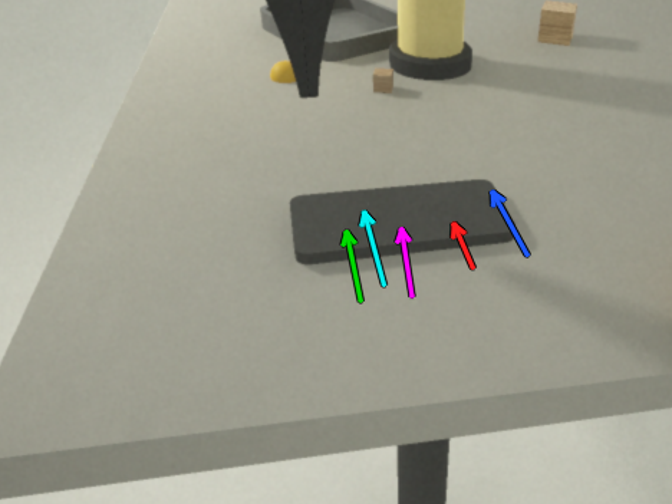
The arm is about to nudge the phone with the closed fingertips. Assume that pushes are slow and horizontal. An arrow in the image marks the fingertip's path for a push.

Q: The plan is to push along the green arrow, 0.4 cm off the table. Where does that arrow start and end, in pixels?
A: From [360, 300] to [346, 232]

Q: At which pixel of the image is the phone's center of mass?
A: [401, 218]

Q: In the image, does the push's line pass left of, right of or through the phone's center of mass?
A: Left of it

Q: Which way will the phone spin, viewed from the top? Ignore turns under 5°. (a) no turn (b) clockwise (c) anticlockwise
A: b
